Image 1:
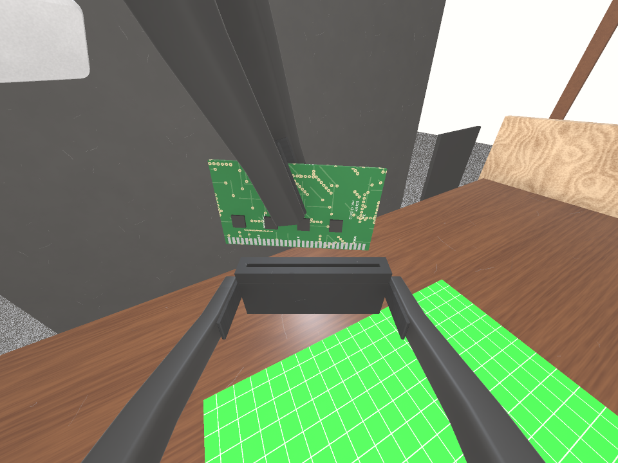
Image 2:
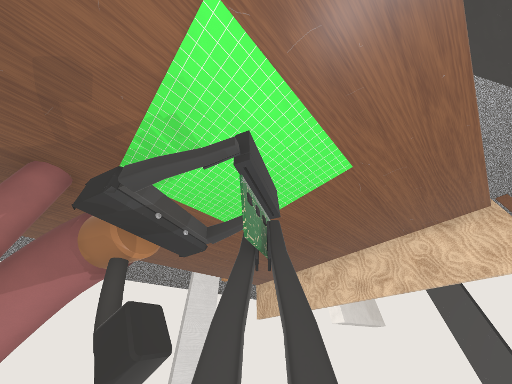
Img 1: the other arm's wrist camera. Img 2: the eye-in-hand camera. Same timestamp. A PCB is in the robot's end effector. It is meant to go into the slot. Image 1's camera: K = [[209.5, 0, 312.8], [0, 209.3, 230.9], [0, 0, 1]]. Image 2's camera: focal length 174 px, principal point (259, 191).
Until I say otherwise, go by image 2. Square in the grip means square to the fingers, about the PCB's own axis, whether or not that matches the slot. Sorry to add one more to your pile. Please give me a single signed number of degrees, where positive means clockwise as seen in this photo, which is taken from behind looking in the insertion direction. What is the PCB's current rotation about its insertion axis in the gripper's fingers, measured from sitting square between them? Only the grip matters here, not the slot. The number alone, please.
-18
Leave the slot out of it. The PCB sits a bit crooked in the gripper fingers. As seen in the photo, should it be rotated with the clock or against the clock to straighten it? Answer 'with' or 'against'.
with
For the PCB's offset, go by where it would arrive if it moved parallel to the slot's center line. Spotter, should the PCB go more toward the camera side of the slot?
No
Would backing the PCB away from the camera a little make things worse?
No
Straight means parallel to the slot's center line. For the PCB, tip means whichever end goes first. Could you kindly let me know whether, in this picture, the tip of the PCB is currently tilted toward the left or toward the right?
The tip is tilted toward the left.
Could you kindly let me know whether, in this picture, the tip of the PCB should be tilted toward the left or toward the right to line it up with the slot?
The tip should be tilted toward the right.
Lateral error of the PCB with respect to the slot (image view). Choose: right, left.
Left
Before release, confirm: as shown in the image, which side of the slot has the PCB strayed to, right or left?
Left
